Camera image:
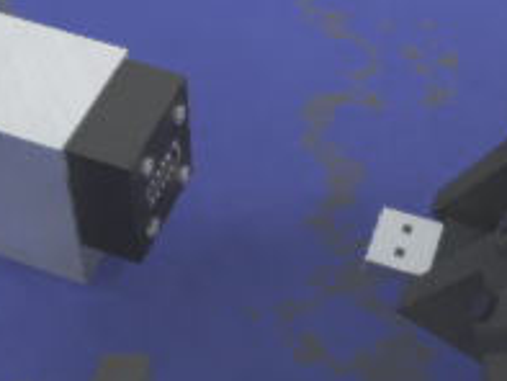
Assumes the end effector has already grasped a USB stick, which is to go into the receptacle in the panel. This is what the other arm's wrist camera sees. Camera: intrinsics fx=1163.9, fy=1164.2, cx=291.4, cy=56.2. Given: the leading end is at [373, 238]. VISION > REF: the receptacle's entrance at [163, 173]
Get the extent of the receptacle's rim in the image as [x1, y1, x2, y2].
[148, 142, 177, 205]

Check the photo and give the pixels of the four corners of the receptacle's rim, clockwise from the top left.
[176, 142], [177, 158], [150, 205], [148, 189]

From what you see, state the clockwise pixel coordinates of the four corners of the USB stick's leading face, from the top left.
[383, 206], [381, 219], [363, 271], [364, 258]

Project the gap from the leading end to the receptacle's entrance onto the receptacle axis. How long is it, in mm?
43.5 mm

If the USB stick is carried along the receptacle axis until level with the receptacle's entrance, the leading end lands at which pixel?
[161, 172]

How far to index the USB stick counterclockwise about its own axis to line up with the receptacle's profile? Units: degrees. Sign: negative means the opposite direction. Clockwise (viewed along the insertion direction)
-4

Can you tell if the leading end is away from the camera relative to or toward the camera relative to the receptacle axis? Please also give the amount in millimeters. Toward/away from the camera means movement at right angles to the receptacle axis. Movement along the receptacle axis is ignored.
1.4 mm toward

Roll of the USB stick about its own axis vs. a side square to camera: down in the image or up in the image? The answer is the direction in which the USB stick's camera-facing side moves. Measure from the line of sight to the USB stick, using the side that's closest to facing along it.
Up
